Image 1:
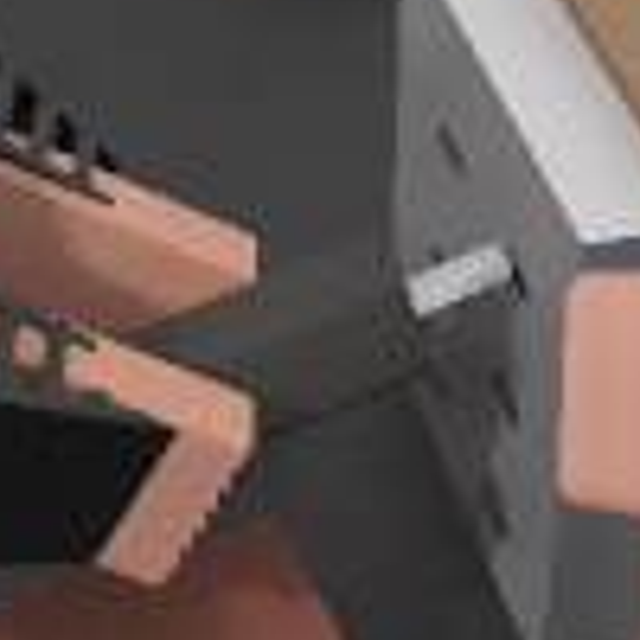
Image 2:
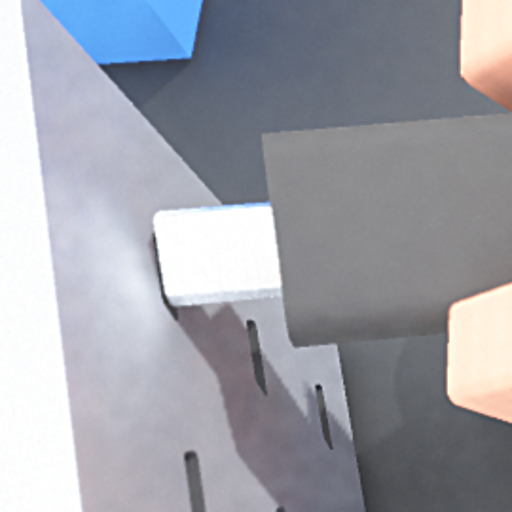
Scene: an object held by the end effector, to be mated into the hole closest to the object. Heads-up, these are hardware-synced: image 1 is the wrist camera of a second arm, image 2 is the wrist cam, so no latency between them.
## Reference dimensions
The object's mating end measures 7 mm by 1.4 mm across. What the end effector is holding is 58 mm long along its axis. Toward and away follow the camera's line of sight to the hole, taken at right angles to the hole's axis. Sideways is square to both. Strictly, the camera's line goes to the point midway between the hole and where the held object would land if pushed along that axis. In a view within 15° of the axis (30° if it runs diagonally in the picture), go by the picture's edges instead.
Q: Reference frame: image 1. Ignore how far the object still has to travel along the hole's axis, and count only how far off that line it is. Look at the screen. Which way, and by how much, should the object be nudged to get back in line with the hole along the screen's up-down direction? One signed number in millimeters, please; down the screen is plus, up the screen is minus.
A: +2 mm
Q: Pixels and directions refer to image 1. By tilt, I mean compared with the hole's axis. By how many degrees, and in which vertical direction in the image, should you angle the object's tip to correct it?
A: 13° down
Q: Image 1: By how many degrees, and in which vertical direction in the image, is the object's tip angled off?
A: 13° up
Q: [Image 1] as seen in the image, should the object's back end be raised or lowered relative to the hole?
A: it should be raised.
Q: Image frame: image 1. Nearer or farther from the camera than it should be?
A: nearer
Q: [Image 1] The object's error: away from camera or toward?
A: Toward the camera.
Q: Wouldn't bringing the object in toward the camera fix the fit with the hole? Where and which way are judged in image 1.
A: No
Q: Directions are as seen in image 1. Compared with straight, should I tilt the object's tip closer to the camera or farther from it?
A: Farther from the camera.
